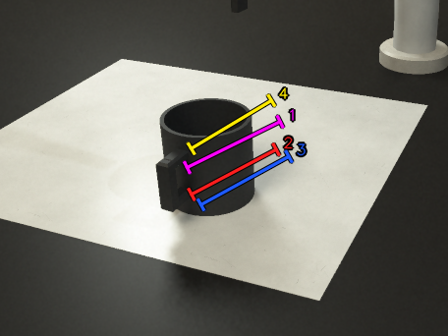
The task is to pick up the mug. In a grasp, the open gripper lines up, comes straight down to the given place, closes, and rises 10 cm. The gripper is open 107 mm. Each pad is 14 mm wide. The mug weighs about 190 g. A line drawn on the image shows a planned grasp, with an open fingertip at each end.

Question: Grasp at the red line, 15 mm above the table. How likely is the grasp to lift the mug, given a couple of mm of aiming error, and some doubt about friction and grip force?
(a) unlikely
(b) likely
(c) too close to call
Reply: a
